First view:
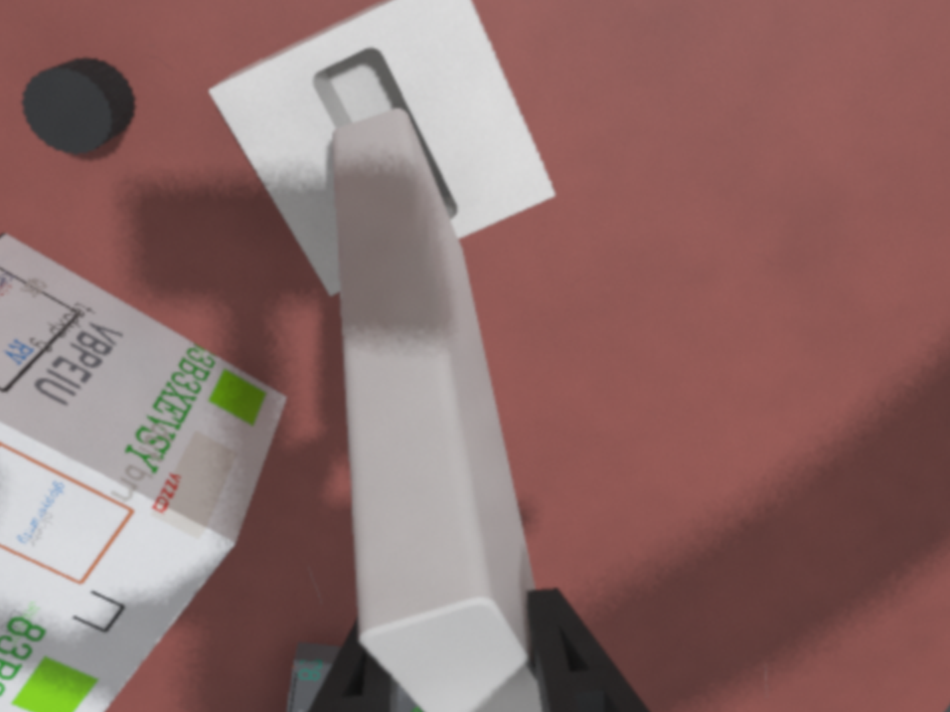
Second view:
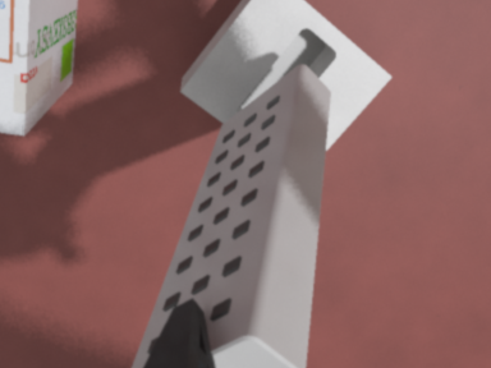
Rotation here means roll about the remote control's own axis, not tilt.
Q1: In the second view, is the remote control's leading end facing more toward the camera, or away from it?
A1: away
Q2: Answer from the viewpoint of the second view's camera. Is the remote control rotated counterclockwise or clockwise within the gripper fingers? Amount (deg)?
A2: 15° counterclockwise
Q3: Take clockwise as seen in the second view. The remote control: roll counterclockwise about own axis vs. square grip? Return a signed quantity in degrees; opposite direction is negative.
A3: 15
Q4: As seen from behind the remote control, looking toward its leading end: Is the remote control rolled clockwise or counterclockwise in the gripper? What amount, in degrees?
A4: 15° counterclockwise
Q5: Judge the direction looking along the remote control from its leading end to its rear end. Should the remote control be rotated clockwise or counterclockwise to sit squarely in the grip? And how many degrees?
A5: 15° counterclockwise
